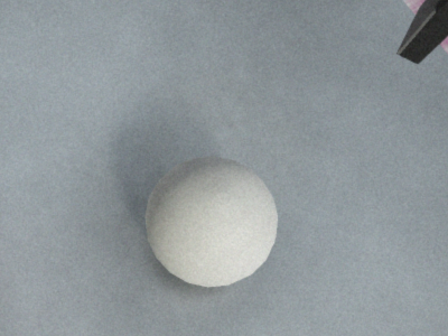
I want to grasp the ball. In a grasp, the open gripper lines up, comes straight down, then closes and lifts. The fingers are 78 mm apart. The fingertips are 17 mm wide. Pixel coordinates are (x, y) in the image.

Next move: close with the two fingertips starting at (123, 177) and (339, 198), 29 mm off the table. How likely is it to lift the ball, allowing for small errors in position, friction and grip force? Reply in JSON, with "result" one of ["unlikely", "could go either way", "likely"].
{"result": "likely"}
